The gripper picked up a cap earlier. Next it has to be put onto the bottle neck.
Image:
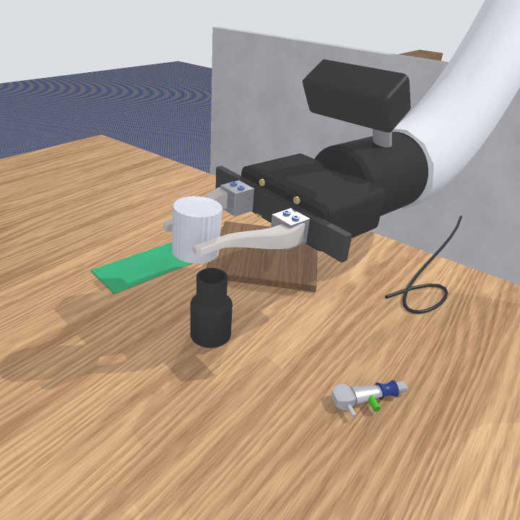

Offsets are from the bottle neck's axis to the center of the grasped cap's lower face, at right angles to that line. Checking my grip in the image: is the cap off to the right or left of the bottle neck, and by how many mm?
Left, 10.7 mm
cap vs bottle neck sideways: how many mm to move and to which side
10.7 mm, right
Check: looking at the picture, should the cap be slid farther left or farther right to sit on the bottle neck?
Farther right
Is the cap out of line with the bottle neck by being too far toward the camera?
Yes
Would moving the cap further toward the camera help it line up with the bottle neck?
No
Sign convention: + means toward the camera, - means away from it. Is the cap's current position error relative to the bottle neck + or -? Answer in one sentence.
The error is +.
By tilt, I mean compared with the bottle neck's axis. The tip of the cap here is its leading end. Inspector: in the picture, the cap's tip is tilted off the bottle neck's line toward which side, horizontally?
Left
